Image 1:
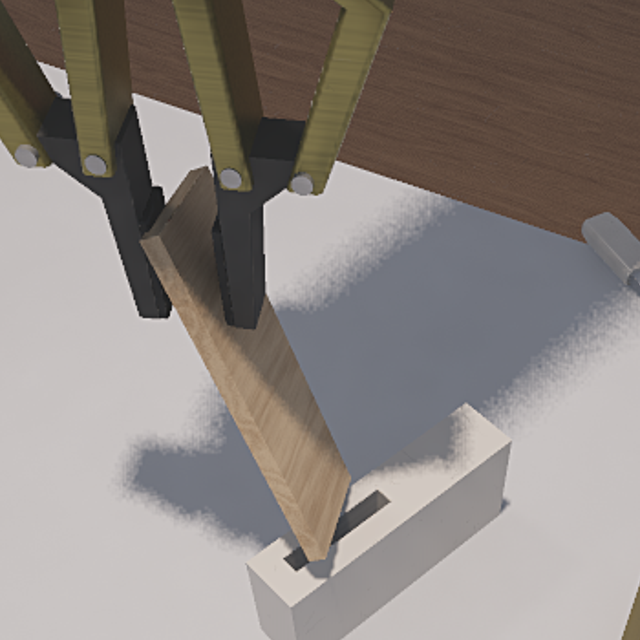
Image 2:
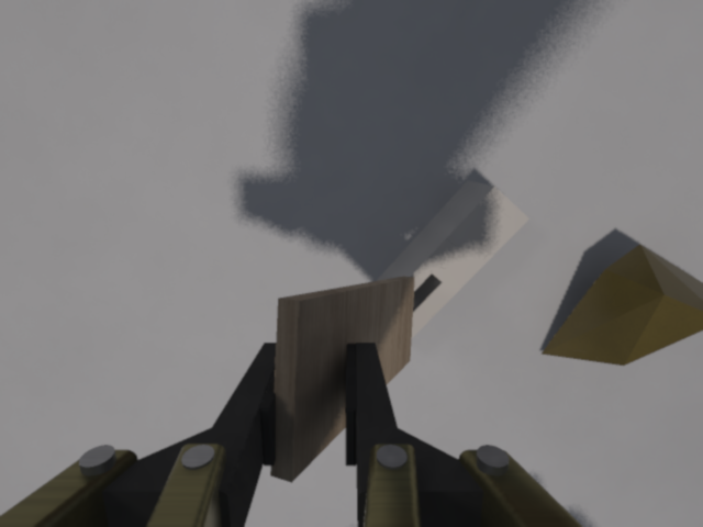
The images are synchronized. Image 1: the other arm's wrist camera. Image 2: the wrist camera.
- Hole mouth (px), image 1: (337, 529)
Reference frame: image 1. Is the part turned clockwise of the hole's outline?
No.
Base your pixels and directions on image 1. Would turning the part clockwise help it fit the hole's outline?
Yes.
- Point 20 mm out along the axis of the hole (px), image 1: (334, 489)
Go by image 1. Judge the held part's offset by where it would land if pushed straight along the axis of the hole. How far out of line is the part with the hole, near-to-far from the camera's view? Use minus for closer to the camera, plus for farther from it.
-1.3 mm
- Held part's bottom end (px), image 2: (406, 318)
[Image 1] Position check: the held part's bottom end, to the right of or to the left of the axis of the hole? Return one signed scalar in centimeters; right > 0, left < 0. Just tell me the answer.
-0.18
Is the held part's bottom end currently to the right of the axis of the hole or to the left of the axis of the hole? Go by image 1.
Left
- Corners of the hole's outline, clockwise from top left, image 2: (431, 273), (442, 282), (385, 340), (375, 332)
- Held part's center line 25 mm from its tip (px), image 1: (298, 452)
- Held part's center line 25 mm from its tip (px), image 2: (390, 328)
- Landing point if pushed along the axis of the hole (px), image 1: (332, 533)
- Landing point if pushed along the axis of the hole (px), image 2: (404, 311)
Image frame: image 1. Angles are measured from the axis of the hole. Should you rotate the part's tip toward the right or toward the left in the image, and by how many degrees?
Toward the left, 18°
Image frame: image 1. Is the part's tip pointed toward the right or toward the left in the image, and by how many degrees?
Toward the right, 18°
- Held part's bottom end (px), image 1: (331, 518)
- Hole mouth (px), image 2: (408, 308)
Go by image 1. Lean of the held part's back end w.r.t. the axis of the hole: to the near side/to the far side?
Far side
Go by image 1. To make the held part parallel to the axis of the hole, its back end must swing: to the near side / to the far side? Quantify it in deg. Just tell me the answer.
19° to the near side
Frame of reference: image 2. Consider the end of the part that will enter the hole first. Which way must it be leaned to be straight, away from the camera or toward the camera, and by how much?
Toward the camera, 21°
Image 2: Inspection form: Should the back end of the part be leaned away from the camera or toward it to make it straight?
The back end should be leaned 21° away from the camera.
